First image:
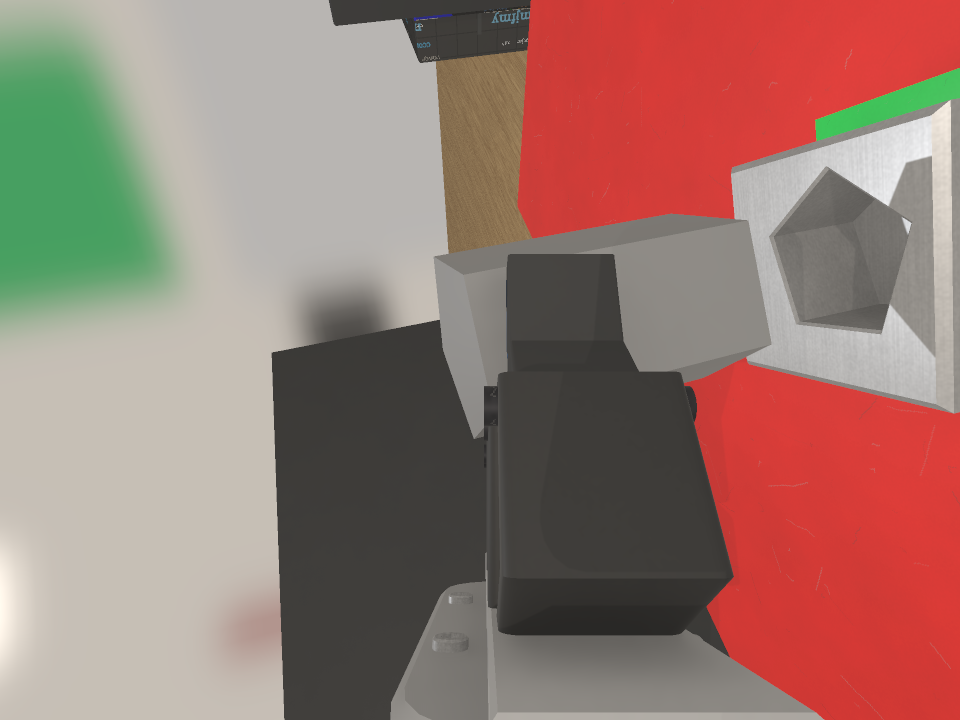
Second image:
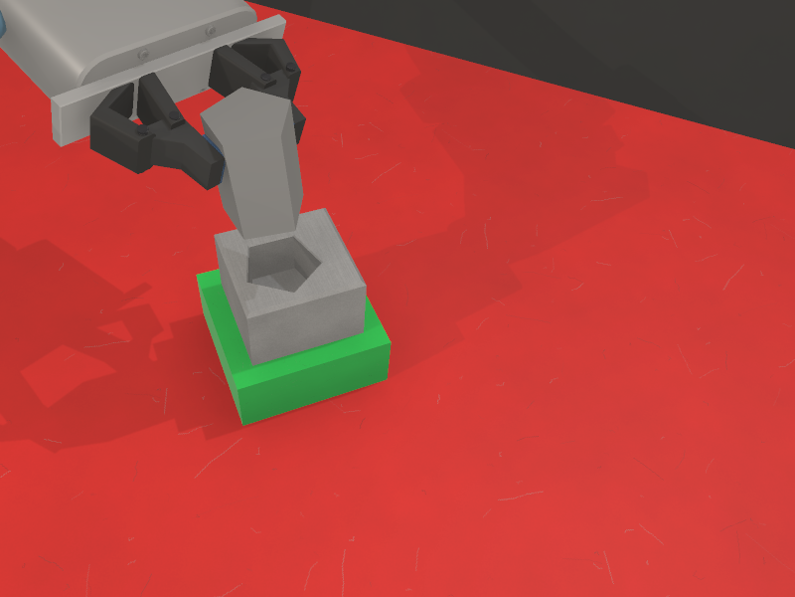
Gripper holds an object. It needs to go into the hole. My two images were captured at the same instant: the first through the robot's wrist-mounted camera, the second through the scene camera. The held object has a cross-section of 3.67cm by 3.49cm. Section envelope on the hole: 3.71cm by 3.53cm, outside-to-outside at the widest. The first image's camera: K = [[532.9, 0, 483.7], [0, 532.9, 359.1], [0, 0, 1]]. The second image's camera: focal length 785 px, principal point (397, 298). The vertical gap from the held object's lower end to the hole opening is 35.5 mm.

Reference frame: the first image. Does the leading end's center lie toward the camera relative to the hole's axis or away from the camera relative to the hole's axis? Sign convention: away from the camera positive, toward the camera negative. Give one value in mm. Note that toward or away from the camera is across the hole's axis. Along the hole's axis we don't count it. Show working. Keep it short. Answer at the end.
The first image: leading end at (704, 293), hole at (831, 258)
The second image: leading end at (265, 210), hole at (281, 262)
Let g be the gap along the axis, d the offset away from the first image's camera, and s the offset downward in the first image
s ≈ 2.0 mm
In the first image it looks 22.5 mm out along the axis: 0.73 g + 0.68 d - 0.01 s = 22.5
In the second image it looks -5.6 mm across the axis (right is positive): 0.92 d - 0.4 s = -5.6
Solving: g = 35.7 mm, d = -5.2 mm
=> -5.2
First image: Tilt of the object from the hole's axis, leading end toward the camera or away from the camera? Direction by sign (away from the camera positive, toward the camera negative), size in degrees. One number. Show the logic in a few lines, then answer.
If it were straight, the object would be seen about 58° from end-on
It's seen about 53° from end-on
Its tail end leans 58 - 53 = 5° toward the camera, so its leading end points away from the camera
=> 5
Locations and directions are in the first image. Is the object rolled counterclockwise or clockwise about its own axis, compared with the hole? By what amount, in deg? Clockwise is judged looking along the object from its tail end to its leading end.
counterclockwise, 26°
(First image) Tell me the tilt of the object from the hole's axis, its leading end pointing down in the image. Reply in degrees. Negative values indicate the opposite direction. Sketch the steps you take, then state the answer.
Leading end at (704, 293)
50 mm back along its center line: (476, 344)
If it were straight, that would be at (471, 340)
The difference has a component of 4.2 px down in the image
At about 5.26 px/mm, that's 4.2 / 5.26 = 0.8 mm
Its tail end leans asin(0.8 / 50) = 1° that way, so its leading end points up in the image
=> -1
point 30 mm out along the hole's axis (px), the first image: (712, 282)
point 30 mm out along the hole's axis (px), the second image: (278, 218)
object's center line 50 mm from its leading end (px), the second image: (248, 122)
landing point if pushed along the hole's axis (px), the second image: (269, 263)
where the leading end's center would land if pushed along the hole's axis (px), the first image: (851, 263)
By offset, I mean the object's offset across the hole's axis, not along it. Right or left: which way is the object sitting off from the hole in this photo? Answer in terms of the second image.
left
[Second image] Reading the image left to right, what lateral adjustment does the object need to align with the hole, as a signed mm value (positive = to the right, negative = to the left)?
+5.6 mm
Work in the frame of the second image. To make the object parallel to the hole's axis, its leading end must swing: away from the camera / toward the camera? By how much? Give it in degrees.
toward, 1°
